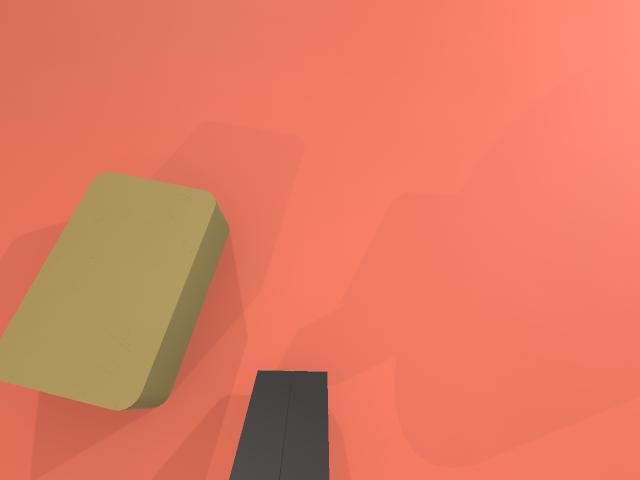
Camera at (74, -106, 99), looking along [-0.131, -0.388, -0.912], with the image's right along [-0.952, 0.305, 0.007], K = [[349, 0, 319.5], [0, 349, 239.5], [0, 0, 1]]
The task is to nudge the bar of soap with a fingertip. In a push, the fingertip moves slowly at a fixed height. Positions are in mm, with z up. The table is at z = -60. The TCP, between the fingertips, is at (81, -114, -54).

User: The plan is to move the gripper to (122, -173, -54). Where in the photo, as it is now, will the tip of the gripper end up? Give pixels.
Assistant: (172, 278)

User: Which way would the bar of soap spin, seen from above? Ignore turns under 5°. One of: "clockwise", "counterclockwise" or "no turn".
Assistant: counterclockwise

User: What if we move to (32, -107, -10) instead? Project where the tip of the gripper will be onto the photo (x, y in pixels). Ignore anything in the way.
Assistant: (446, 345)

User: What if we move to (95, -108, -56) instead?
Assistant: (265, 409)
